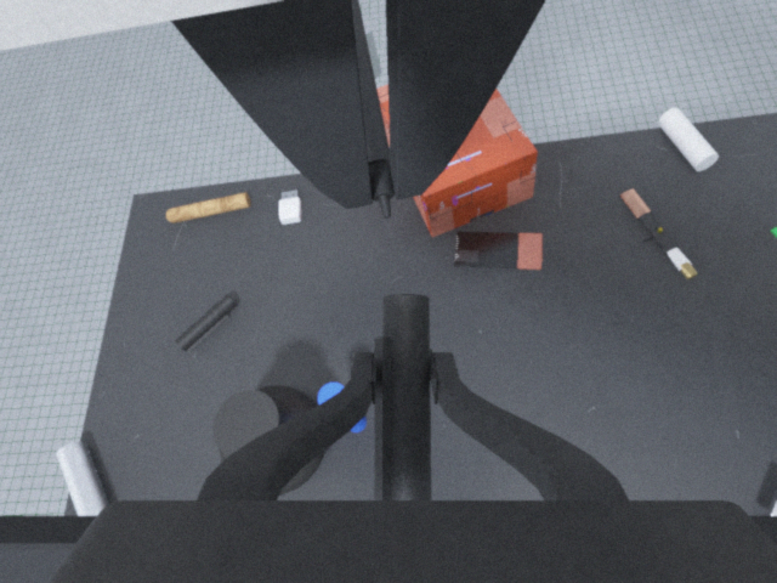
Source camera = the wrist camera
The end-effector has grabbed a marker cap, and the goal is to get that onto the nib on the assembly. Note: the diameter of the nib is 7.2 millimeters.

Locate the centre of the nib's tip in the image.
(387, 217)

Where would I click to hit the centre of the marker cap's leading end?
(405, 297)

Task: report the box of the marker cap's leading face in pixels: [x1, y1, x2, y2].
[382, 293, 429, 300]

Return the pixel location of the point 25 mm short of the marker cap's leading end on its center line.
(406, 394)

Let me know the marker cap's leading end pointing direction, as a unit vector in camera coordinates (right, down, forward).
[0.00, -0.99, 0.15]

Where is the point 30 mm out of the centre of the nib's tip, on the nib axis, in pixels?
(408, 320)

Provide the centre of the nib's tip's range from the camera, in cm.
16.2 cm

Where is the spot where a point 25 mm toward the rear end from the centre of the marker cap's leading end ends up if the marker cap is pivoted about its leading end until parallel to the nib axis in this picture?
(425, 392)

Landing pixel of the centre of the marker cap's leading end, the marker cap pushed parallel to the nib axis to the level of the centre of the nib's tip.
(387, 207)

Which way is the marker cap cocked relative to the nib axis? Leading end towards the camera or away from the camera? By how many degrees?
1° towards

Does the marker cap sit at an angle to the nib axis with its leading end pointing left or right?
Right

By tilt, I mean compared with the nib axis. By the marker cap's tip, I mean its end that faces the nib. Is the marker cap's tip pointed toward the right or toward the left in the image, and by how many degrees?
Toward the right, 11°

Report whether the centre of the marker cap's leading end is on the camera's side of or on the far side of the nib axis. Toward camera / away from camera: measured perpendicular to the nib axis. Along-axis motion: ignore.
Camera's side

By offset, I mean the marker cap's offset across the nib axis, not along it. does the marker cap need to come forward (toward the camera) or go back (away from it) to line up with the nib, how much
back, 8.6 mm
